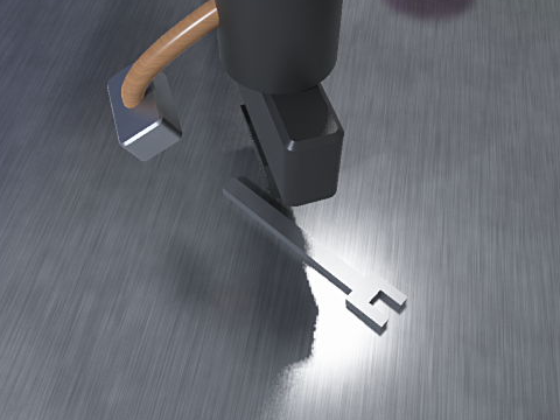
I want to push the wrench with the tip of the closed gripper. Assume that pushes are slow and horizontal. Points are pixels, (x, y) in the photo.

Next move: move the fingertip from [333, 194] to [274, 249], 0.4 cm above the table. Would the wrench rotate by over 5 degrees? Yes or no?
Yes
